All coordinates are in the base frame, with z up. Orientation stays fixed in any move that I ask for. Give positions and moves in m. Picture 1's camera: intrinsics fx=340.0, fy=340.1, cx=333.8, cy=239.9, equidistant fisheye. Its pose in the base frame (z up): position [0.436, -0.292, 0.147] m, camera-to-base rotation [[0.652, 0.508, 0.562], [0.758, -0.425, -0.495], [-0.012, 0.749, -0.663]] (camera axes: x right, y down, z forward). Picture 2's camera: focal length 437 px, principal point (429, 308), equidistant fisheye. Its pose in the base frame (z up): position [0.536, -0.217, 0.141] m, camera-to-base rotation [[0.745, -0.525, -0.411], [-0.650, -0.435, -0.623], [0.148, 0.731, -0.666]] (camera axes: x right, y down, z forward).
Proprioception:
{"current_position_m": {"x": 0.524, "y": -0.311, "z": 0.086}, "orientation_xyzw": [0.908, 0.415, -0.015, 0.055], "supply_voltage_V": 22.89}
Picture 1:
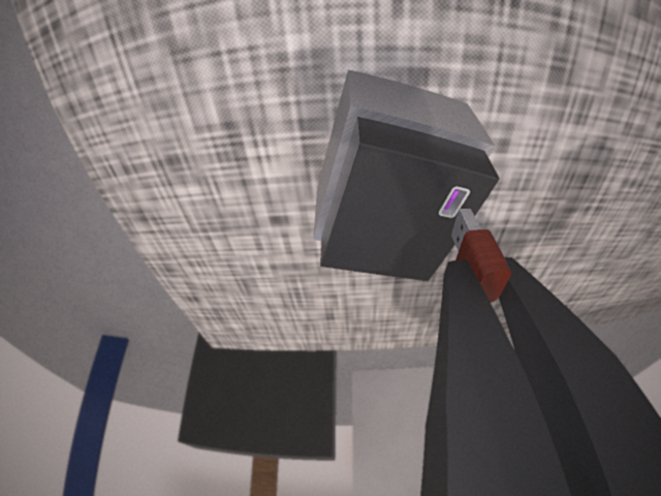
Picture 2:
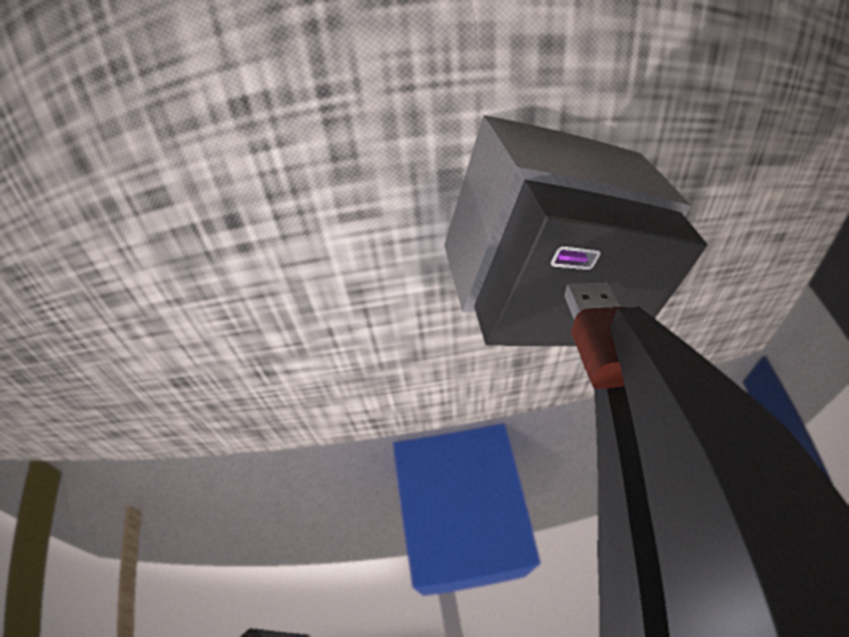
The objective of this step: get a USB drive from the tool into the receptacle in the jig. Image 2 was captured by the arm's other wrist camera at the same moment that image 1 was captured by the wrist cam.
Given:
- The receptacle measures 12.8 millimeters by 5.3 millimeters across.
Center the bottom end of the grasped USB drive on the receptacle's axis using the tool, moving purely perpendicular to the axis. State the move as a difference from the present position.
{"x": 0.002, "y": 0.000, "z": 0.000}

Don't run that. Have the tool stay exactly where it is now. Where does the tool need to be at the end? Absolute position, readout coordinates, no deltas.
{"x": 0.524, "y": -0.311, "z": 0.086}

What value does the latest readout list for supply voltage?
22.89 V
